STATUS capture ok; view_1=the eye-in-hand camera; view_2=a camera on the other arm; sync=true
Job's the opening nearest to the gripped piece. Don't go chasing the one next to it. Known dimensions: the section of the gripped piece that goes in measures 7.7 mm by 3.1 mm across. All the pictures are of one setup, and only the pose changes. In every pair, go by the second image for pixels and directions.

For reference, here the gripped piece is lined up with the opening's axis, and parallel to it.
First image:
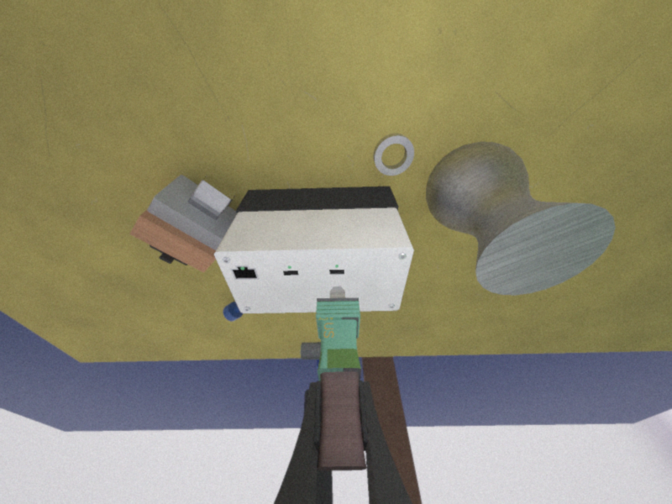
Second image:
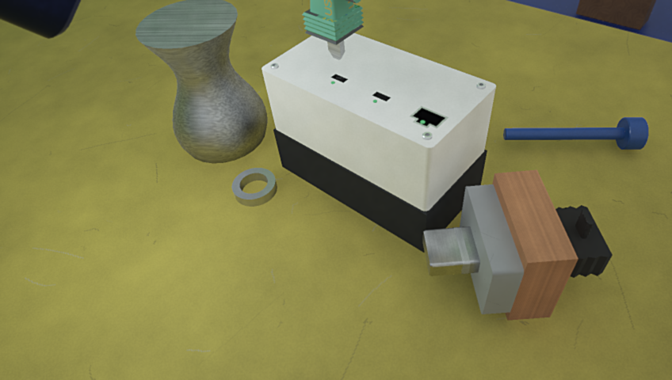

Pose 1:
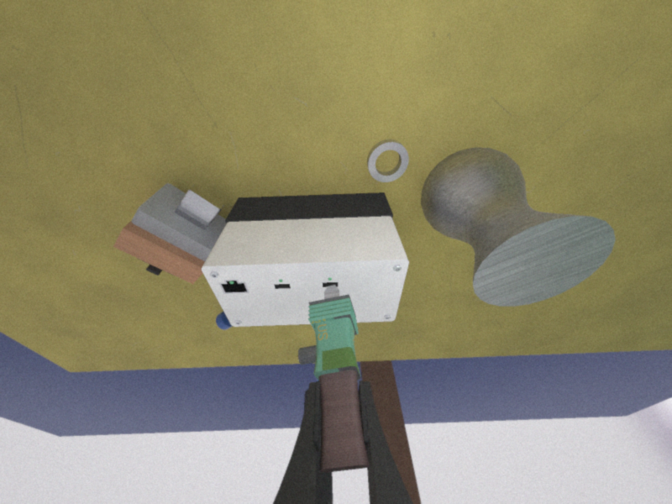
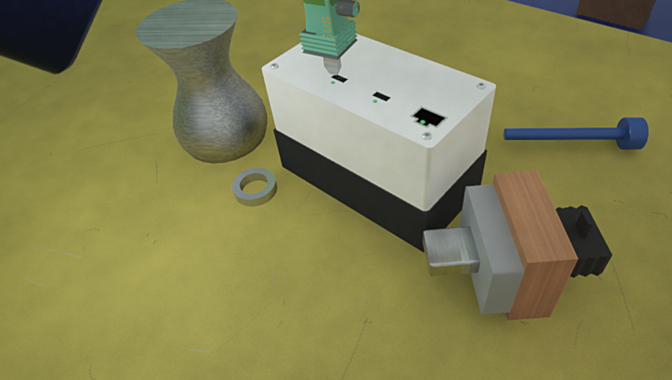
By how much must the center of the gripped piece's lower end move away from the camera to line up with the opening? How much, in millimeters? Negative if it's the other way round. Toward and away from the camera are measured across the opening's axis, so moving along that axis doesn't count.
1.3

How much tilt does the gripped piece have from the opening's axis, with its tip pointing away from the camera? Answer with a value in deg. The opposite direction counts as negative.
-2

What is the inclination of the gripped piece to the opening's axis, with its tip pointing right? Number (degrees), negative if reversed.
1

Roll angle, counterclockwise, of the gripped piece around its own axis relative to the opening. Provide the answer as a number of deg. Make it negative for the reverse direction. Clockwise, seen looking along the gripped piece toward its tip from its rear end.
12

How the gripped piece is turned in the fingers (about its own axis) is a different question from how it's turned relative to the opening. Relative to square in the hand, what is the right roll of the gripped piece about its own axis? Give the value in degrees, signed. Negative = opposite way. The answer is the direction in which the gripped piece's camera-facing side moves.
12

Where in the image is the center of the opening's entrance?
(339, 78)

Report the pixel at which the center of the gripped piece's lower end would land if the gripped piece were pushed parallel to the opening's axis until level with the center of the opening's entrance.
(334, 80)

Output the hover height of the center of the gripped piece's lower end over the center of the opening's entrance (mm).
3.7 mm

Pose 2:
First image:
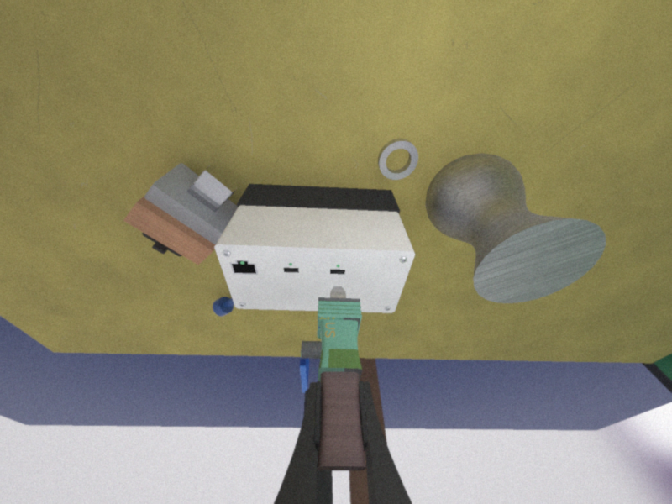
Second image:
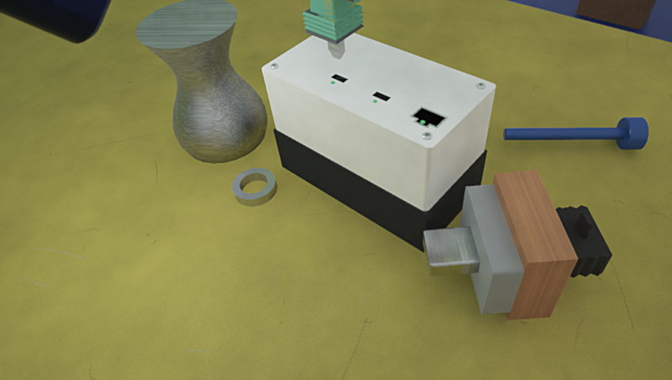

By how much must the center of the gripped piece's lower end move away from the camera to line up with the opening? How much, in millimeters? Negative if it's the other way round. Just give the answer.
0.1

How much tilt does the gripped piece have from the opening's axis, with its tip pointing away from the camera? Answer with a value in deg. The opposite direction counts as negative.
0

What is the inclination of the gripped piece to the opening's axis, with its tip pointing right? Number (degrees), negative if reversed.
0

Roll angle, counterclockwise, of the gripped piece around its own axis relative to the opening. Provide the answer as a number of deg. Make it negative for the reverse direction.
0

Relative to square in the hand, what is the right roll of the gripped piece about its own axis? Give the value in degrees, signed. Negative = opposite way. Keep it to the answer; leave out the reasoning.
-4

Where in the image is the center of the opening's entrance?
(339, 78)

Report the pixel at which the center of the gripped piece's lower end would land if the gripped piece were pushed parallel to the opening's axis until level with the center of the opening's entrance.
(339, 78)

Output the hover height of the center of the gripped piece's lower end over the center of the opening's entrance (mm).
11.4 mm

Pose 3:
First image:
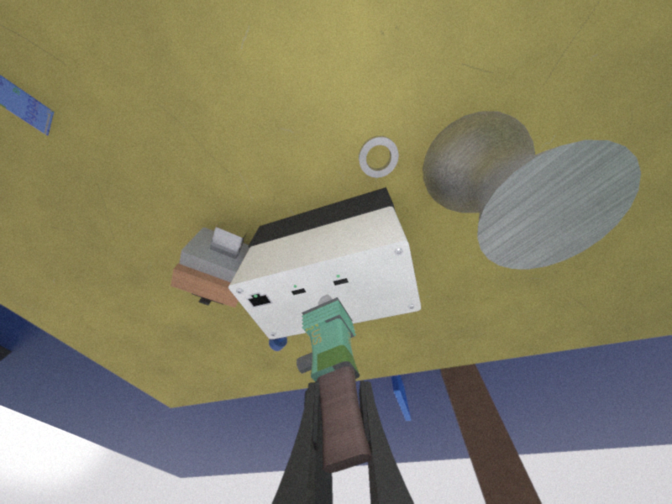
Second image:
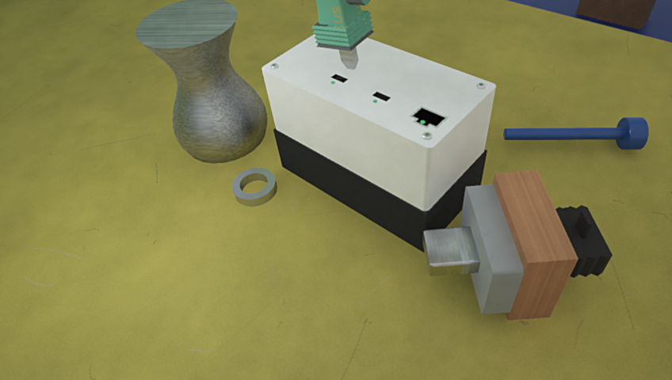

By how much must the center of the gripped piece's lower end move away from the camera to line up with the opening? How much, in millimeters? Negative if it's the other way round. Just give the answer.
6.3

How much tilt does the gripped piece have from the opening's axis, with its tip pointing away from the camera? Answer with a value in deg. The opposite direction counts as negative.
-6

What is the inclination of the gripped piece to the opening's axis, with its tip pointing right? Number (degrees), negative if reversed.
7

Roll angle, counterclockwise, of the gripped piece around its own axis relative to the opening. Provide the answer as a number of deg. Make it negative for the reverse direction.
6

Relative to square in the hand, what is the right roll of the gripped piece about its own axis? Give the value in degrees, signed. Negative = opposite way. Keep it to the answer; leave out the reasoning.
23

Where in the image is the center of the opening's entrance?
(339, 78)

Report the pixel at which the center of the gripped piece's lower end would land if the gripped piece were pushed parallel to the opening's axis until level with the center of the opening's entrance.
(352, 84)

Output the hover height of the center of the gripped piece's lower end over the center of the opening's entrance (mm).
8.8 mm

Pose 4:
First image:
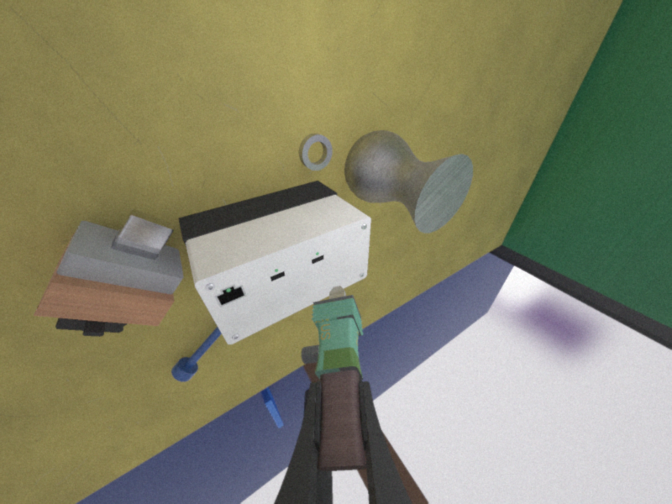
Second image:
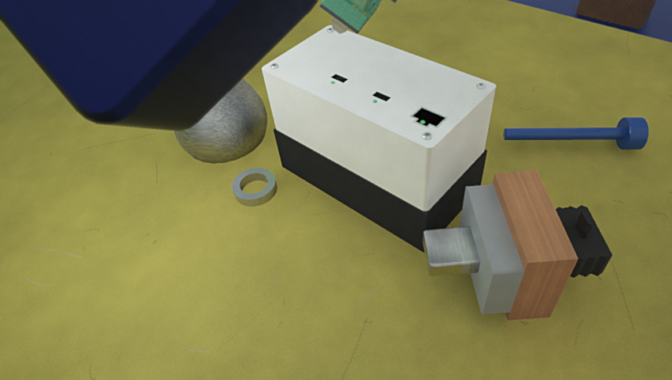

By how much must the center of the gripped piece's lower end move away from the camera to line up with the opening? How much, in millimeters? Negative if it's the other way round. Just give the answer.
3.1

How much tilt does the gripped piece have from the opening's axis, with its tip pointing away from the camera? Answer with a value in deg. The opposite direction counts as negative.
22

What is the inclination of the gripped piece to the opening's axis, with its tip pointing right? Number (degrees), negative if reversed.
-23

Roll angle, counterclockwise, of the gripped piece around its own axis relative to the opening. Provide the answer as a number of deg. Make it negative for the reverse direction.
15

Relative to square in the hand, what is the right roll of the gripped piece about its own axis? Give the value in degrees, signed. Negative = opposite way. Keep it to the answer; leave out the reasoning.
15

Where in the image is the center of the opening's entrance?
(339, 78)

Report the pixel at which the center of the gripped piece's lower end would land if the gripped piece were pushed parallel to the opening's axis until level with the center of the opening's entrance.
(342, 81)

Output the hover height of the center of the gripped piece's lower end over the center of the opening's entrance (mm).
26.7 mm

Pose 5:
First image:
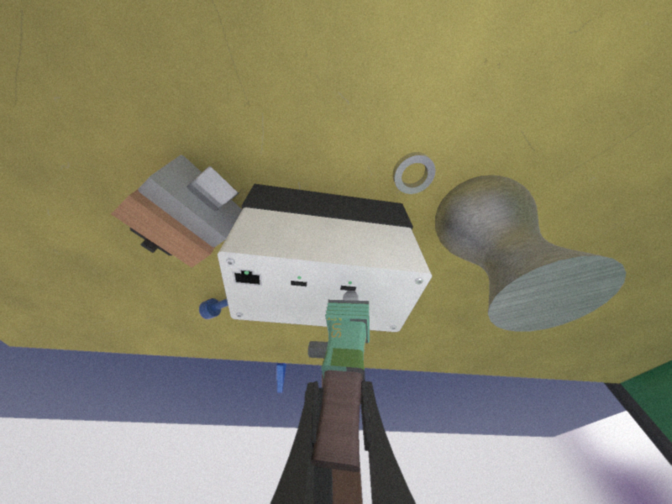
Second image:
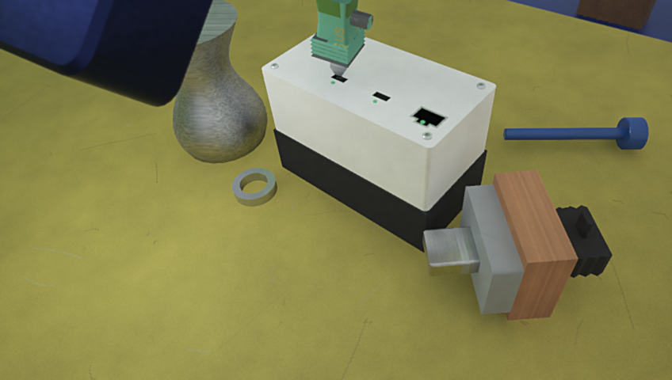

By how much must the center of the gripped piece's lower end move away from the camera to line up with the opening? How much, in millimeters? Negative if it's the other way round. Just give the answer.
-2.7

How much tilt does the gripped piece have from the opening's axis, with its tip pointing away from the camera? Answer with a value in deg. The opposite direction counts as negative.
8

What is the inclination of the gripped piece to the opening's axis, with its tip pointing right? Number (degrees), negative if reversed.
-4

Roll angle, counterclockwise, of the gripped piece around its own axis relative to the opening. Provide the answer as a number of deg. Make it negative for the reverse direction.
15

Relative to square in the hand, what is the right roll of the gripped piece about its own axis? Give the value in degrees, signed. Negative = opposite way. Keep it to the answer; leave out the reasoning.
4

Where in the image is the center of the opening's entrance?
(339, 78)

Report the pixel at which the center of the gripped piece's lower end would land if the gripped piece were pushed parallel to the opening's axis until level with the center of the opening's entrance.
(338, 75)

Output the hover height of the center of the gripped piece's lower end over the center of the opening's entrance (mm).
0.4 mm
